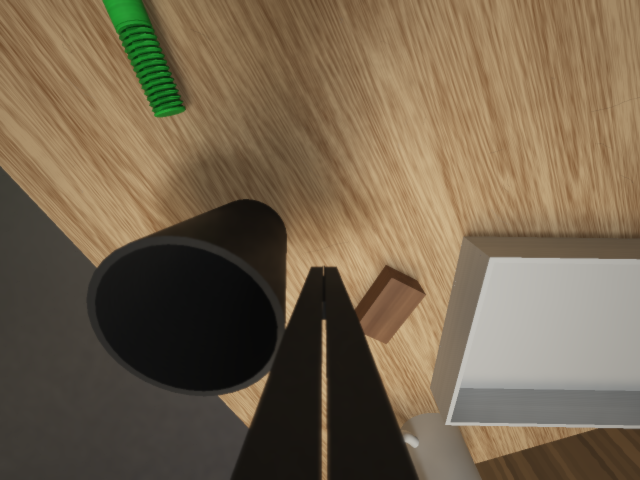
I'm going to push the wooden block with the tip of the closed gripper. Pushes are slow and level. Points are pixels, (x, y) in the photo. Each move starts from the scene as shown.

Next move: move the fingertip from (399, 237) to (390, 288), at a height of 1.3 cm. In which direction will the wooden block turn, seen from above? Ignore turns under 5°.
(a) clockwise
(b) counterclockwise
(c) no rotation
c

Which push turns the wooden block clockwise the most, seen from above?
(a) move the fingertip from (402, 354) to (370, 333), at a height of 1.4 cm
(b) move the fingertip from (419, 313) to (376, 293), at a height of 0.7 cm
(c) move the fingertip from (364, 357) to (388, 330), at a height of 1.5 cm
(a)

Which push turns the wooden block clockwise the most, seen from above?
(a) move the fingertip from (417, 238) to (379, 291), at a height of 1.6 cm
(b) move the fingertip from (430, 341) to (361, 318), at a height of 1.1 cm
(b)
